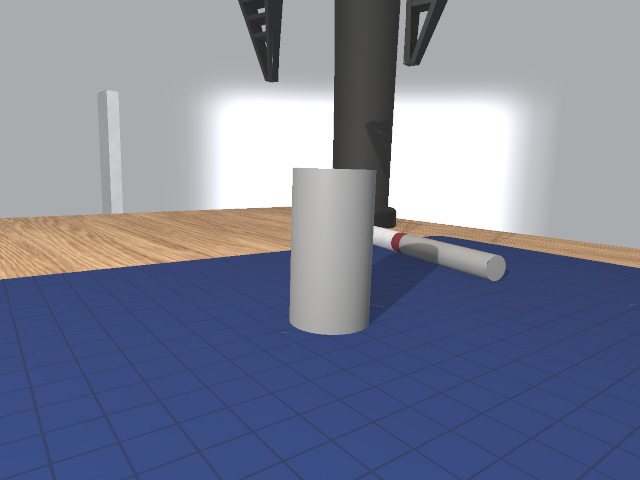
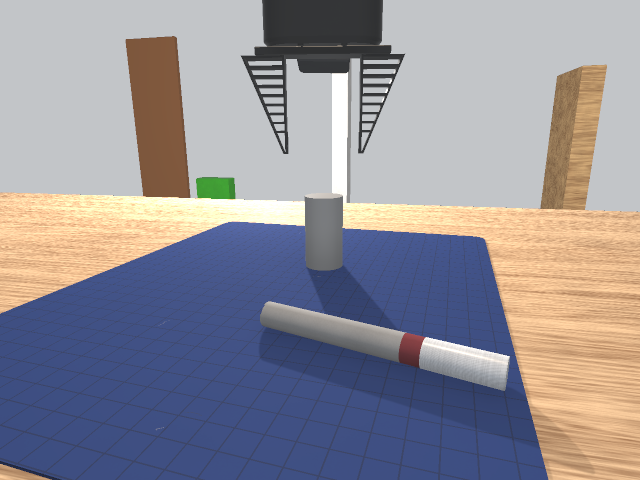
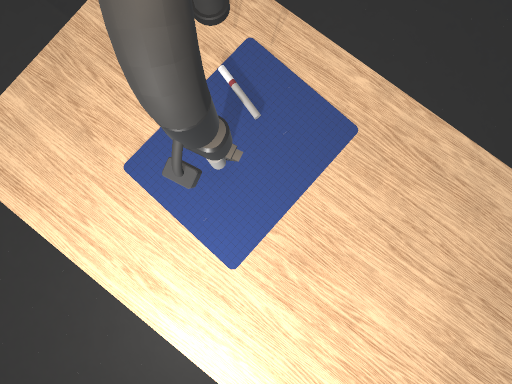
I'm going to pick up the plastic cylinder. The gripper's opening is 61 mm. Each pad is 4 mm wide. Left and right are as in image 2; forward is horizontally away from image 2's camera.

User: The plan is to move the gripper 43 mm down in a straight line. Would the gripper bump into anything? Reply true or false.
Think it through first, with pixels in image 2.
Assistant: Path of the gripper's tip: (323, 153) to (323, 202)
Height above the table: 101 mm to 58 mm
Nothing is in the way.
Answer: false
